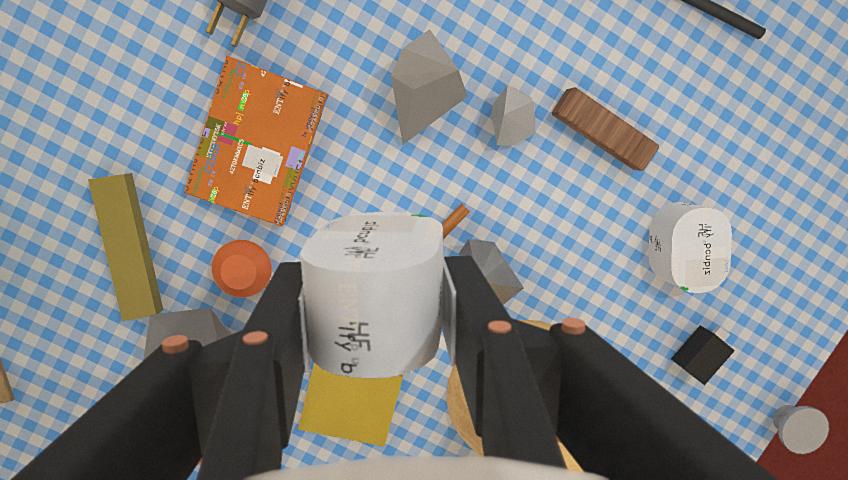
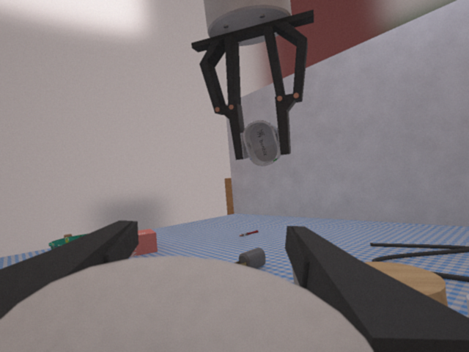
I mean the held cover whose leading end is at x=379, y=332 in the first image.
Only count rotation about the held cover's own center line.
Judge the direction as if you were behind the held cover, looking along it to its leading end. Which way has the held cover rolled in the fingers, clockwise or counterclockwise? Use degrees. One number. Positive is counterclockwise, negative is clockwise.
-11
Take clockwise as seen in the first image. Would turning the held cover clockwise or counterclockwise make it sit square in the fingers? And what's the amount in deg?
Counterclockwise, 11°
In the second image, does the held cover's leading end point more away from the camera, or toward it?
Toward
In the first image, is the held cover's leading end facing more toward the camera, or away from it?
Away
